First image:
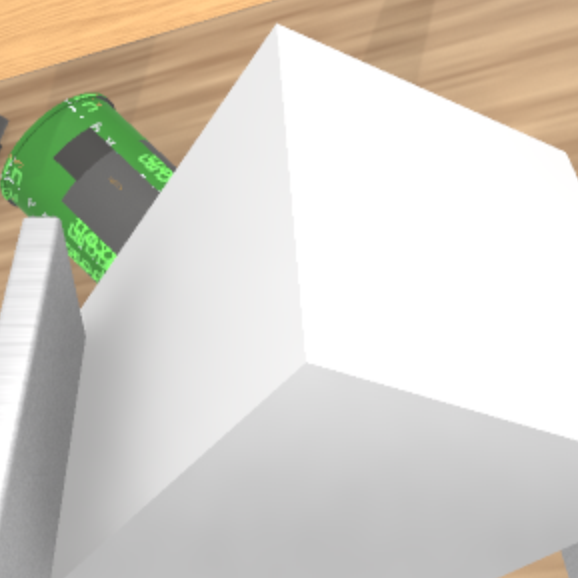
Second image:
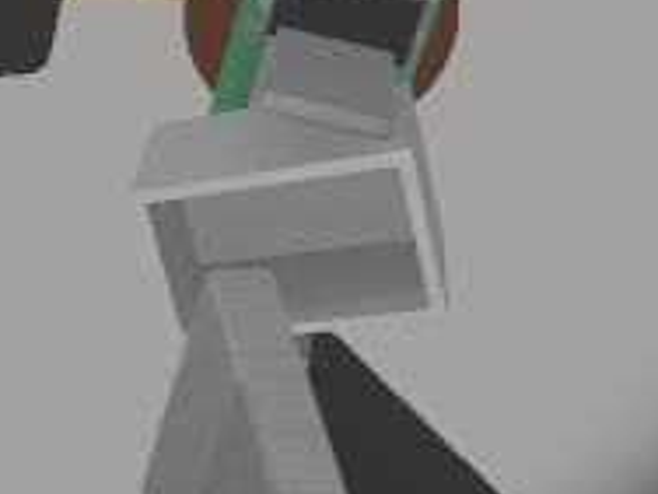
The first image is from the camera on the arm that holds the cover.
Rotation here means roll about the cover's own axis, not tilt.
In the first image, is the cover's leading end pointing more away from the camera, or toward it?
Away
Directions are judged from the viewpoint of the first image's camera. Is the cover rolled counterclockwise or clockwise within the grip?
Clockwise
